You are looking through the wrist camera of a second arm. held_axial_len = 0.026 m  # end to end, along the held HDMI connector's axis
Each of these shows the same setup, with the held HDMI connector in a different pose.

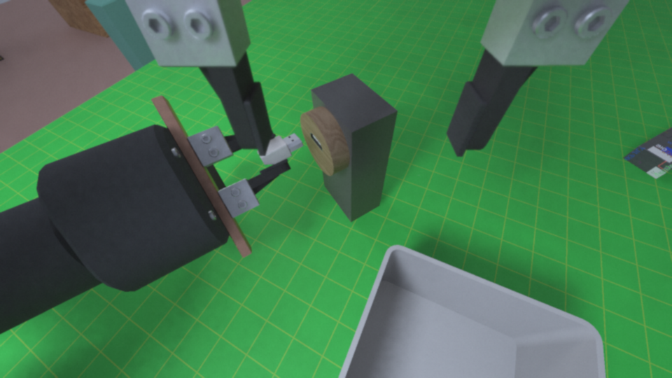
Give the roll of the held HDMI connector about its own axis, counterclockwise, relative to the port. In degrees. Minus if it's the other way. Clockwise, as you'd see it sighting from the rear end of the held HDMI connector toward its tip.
18

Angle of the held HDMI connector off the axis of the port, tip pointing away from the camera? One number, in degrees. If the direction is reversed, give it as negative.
-4

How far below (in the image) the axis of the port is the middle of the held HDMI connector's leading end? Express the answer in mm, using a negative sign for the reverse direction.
-5.8
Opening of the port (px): (316, 141)
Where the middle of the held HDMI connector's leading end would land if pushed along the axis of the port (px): (310, 133)
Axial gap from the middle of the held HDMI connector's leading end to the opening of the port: 8.3 mm

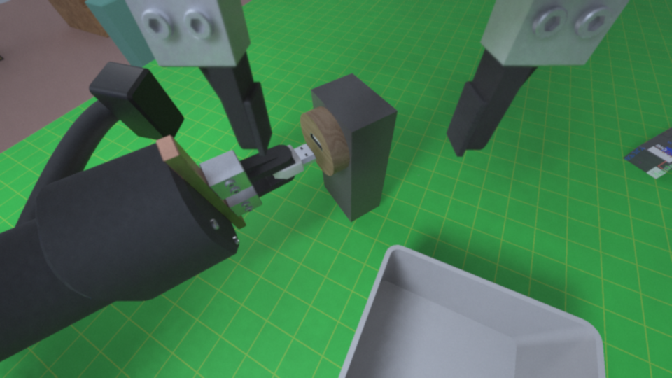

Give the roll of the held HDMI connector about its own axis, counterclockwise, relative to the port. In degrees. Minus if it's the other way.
-2

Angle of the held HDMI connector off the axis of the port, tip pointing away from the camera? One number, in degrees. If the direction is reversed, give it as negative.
0

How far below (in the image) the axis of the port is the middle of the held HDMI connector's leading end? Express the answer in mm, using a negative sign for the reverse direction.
4.2
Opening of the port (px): (316, 141)
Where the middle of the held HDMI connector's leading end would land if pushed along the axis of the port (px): (320, 146)
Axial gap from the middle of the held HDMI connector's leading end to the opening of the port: 6.9 mm

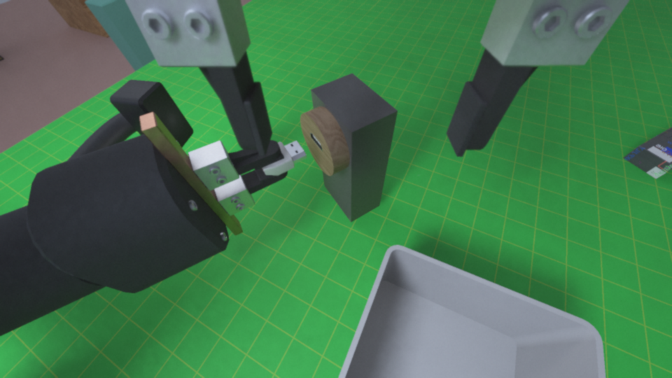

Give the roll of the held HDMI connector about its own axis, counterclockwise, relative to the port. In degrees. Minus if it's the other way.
-3

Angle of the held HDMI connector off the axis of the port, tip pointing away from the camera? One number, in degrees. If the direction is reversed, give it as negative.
0

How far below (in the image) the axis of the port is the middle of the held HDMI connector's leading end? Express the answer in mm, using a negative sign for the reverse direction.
0.0
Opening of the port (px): (316, 141)
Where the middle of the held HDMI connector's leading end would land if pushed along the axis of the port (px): (316, 141)
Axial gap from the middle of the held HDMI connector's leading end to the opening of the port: 10.5 mm

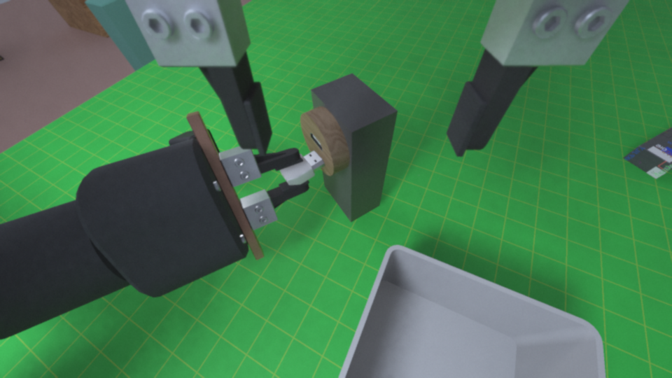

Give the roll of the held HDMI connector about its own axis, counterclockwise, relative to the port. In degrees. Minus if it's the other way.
1

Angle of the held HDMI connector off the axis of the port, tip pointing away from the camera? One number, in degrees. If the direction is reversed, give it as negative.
-1

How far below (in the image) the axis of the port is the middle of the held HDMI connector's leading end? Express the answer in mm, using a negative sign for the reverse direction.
9.9
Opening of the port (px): (316, 141)
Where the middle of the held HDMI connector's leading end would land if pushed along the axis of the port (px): (320, 156)
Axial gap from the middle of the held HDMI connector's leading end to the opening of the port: 0.7 mm

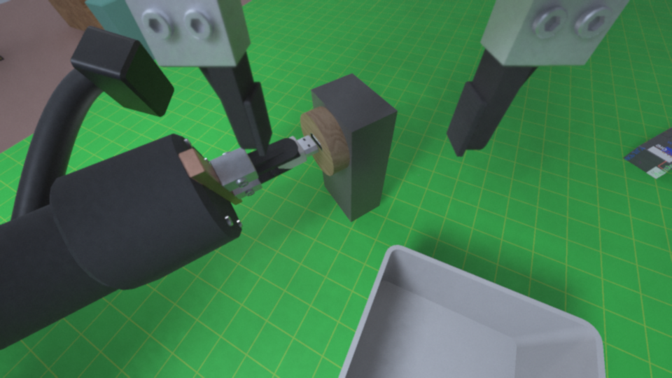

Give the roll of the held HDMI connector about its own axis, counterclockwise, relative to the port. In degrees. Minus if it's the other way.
0

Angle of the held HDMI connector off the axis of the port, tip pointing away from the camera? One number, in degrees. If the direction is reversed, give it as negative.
0

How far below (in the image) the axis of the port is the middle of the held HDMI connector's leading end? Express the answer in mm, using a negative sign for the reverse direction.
0.0
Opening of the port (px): (316, 141)
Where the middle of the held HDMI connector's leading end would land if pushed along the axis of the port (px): (316, 141)
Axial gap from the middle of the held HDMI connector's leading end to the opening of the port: 2.1 mm

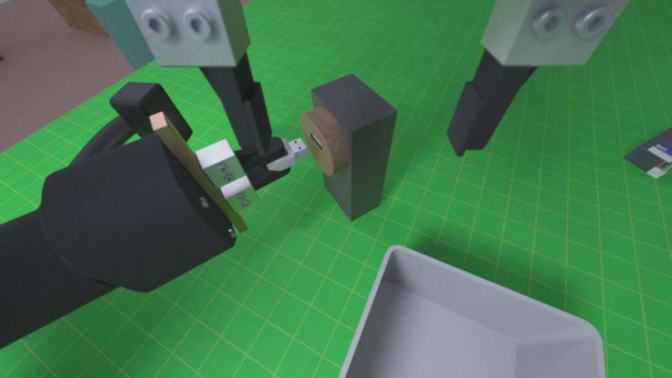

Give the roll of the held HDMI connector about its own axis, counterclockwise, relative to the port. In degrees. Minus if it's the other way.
0

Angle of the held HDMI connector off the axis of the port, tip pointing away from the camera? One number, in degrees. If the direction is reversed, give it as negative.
-1

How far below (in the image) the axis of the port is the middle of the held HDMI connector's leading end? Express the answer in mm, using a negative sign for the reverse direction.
-0.8
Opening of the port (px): (316, 141)
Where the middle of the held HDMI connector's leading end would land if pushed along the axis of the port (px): (314, 140)
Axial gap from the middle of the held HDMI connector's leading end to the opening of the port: 7.2 mm

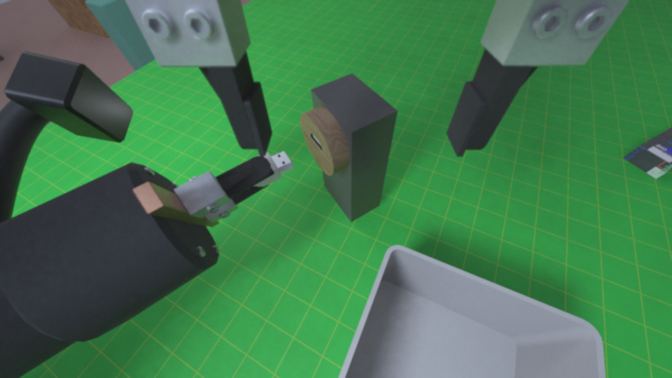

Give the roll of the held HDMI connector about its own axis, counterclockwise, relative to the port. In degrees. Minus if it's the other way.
-1

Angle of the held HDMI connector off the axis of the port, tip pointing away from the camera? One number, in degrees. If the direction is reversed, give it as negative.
2

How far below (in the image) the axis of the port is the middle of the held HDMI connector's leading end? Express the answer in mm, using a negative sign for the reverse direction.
2.8
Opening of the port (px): (316, 141)
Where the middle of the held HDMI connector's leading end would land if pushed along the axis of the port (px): (319, 144)
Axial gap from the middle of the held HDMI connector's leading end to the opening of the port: 20.8 mm
